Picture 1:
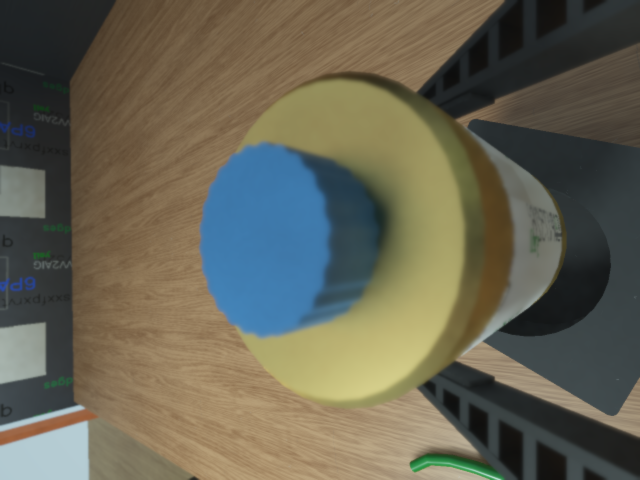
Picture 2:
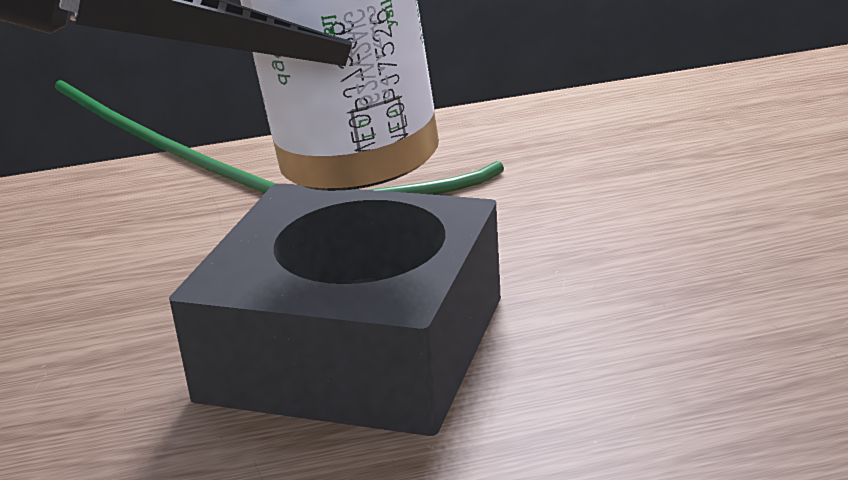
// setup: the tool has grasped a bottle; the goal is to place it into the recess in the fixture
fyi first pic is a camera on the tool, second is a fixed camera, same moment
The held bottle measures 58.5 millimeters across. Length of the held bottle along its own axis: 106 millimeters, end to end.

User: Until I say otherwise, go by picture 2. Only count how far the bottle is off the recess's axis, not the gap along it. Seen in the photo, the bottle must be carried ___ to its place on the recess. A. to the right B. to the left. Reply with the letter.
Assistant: B

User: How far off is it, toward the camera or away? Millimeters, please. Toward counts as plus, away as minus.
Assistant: +8.1 mm

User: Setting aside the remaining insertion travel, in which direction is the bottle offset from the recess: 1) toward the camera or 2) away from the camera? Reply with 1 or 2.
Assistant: 1

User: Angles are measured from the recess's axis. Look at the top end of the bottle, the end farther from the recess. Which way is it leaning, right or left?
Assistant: Left

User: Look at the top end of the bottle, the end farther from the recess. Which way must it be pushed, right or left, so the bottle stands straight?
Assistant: Right

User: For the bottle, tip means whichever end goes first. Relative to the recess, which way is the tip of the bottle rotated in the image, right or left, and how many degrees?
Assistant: Right, 4.3 degrees
